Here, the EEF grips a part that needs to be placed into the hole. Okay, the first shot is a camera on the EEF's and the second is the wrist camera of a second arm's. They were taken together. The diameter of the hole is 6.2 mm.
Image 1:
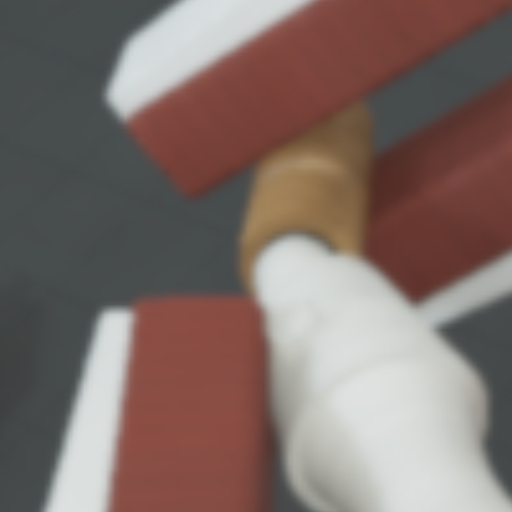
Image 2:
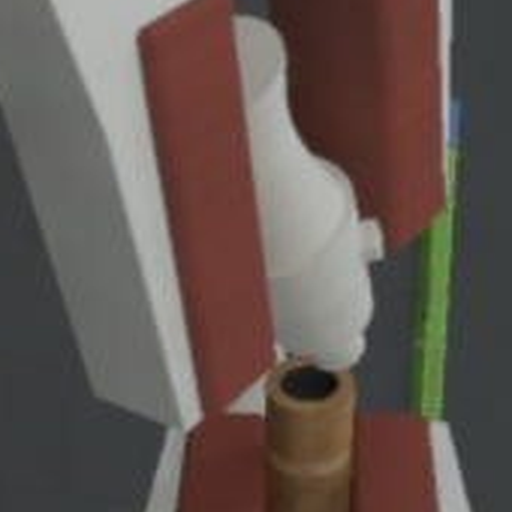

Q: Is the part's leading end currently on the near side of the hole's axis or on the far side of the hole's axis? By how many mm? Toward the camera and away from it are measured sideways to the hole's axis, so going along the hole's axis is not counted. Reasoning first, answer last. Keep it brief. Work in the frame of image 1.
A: Image 1: tip at (290, 268), hole at (300, 265)
Image 2: tip at (337, 348), hole at (309, 383)
Let g be the gap along the axis, d the offset away from image 1's camera, and s the offset to the right in image 1
s ≈ -0.7 mm
In image 1 it looks 0.3 mm out along the axis: 0.53 g + 0.85 d = 0.3
In image 2 it looks 3.5 mm out along the axis: 0.78 g + 0.44 d - 0.44 s = 3.5
Solving: g = 6.0 mm, d = -3.4 mm
Final answer: Near side, 3.4 mm
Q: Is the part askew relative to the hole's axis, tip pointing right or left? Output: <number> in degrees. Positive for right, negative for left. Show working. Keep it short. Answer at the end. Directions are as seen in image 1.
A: Tip at (290, 268)
20 mm back along its center line: (386, 432)
If it were straight, that would be at (266, 425)
The difference has a component of 120.2 px right
At about 14.98 px/mm, that's 120.2 / 14.98 = 8.0 mm
Its back end leans asin(8.0 / 20) = 24° that way, so its tip points left
Final answer: -24
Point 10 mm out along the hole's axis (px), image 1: (289, 337)
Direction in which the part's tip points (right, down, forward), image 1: [-0.34, -0.53, 0.78]
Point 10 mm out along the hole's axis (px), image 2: (309, 304)
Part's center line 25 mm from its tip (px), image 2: (259, 182)
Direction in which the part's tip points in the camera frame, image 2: [0.29, 0.56, 0.77]
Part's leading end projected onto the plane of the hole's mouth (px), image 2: (336, 394)
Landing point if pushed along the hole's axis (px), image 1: (296, 228)
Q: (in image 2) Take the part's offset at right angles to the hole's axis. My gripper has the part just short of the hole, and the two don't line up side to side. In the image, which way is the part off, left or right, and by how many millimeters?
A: Right, 2.9 mm
